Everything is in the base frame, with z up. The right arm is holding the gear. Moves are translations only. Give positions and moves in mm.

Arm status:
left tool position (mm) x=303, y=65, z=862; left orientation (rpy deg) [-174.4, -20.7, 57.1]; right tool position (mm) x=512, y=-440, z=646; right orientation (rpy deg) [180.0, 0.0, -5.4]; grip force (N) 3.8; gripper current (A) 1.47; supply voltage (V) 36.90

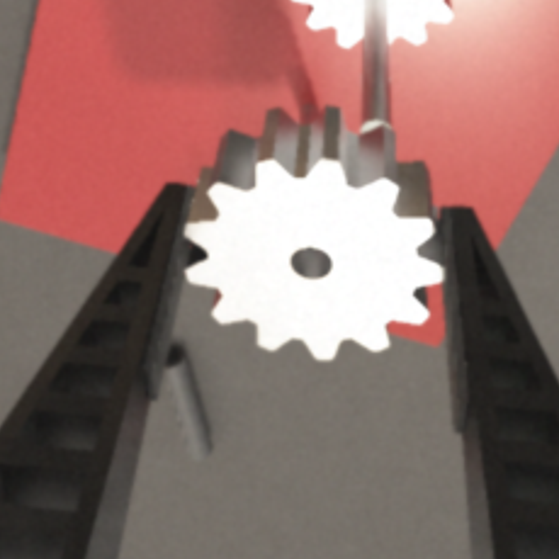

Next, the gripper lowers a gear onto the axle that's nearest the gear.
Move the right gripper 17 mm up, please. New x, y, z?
x=512, y=-440, z=663

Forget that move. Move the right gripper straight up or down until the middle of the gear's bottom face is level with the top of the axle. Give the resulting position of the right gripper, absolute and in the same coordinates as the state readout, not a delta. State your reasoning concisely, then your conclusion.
Now at x=512, y=-440, z=646
Move by x=0, y=0, z=-18
x: 512 + 0 = 512
y: -440 + 0 = -440
z: 646 - 18 = 628
Answer: x=512, y=-440, z=628
